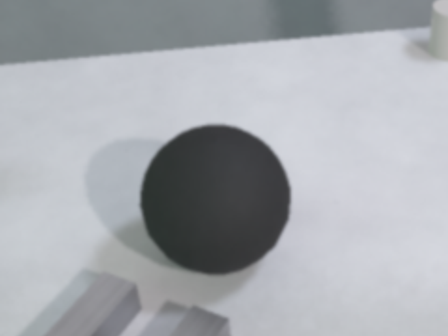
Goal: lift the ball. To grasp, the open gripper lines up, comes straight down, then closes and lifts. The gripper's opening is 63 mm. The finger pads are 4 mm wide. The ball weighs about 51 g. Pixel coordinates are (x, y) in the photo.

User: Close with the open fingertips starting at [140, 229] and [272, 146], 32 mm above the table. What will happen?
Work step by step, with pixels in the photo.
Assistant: Way in: clear.
The fingers overlap it by 22 mm from their tips.
Width at the pads: 52 mm
Once gripped, the pads press on it about 15° from head-on.
Weight: about 51 g
Center of mass: [216, 199], 3 mm horizontally from the middle of where it's gripped
The pads can hold that.
Answer: It's held firmly, and lifts cleanly.
